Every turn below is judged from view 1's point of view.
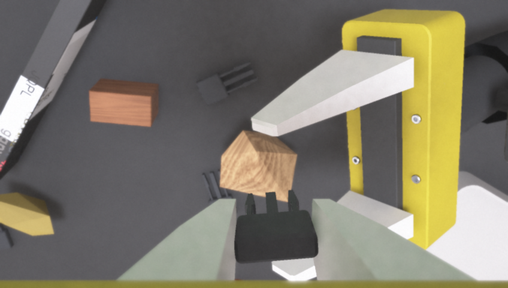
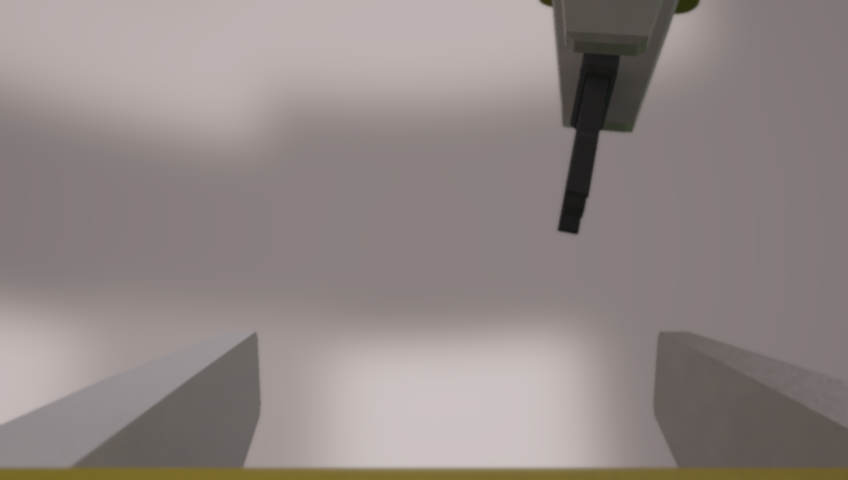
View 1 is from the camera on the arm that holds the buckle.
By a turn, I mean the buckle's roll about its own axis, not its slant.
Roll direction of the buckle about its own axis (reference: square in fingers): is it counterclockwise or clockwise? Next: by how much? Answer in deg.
5 deg counterclockwise

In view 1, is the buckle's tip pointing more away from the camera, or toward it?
away
